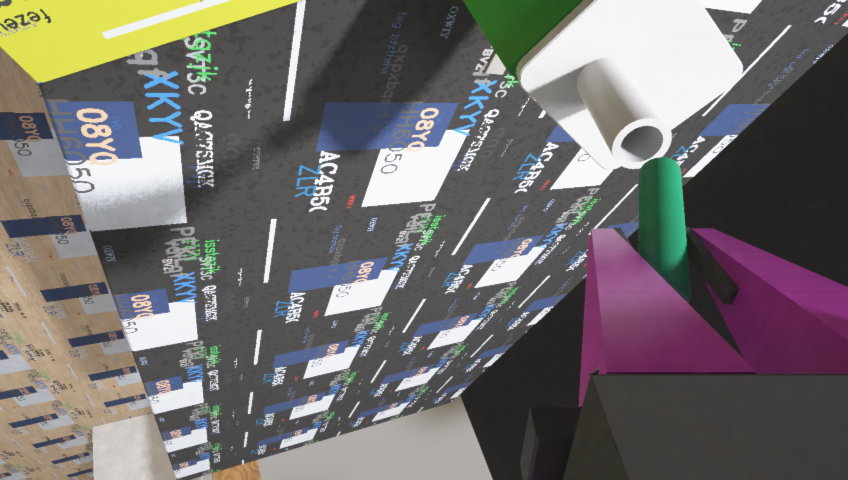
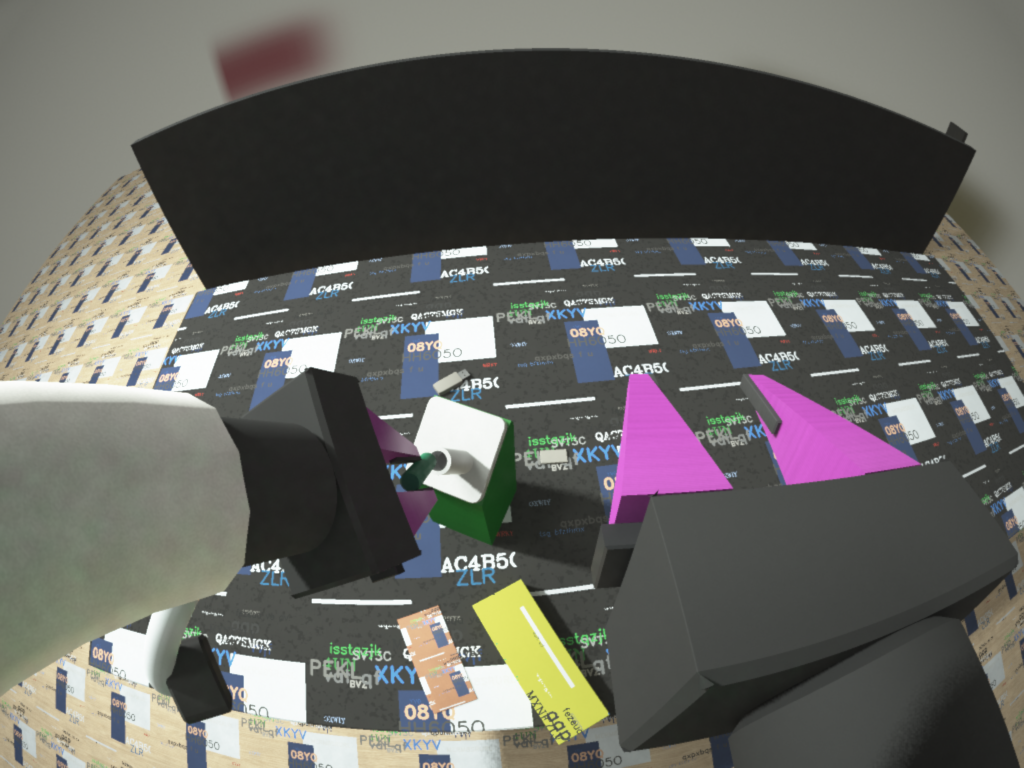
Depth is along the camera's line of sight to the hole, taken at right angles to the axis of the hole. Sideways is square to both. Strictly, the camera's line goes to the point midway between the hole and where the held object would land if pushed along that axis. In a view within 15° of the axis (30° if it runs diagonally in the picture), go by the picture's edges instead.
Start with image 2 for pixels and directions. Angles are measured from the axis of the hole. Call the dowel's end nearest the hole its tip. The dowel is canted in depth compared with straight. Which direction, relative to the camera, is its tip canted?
Away from the camera

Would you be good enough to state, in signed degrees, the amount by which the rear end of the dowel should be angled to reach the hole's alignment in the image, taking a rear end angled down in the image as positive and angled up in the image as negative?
-13°
